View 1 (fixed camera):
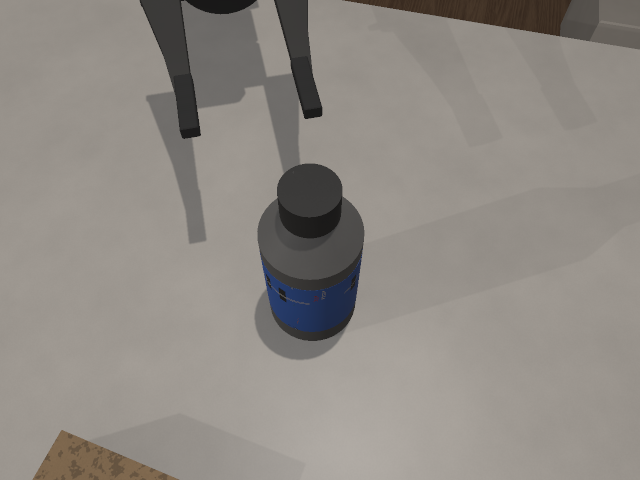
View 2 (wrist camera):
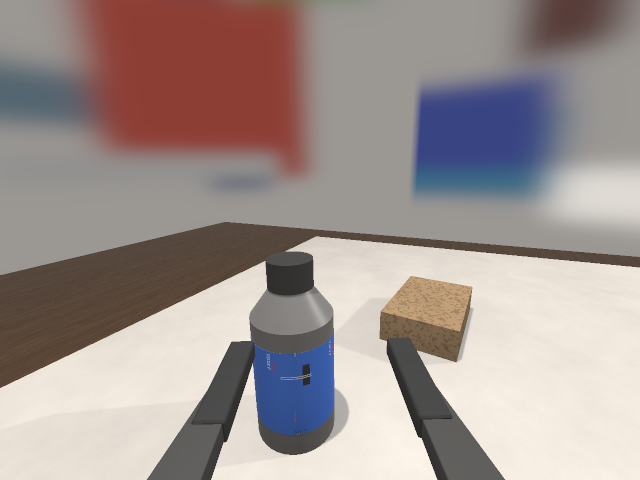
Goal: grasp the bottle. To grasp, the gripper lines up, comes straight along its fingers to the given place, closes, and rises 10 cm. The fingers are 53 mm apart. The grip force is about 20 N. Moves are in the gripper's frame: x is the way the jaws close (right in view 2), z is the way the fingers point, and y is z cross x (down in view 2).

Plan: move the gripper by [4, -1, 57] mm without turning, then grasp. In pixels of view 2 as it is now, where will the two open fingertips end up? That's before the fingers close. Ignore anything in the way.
[281, 288] and [370, 286]

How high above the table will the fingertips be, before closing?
97 mm

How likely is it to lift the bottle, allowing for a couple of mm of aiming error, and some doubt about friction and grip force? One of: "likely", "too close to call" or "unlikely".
unlikely

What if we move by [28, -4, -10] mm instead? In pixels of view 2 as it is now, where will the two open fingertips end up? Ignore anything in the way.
[326, 354] and [470, 351]

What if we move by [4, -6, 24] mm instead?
[273, 306] and [384, 304]
